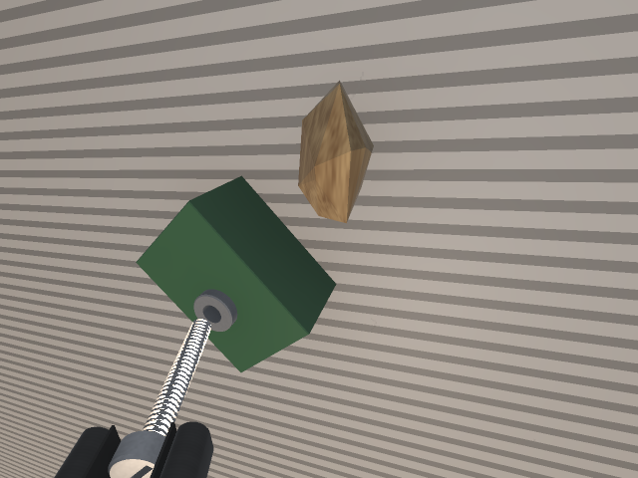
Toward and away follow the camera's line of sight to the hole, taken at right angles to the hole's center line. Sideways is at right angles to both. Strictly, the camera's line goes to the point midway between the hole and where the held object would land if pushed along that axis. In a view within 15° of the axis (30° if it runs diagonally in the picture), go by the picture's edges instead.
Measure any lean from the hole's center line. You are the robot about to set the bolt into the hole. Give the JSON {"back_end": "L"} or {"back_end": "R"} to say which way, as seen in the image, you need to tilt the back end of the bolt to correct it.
{"back_end": "L"}
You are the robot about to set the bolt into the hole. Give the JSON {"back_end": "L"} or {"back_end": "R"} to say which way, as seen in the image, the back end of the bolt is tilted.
{"back_end": "R"}
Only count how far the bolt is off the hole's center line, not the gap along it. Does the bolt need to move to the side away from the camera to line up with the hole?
No
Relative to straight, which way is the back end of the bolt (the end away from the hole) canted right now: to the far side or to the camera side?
Camera side
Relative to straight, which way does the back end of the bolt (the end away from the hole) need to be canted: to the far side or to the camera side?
Far side
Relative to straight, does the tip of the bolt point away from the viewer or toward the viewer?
away
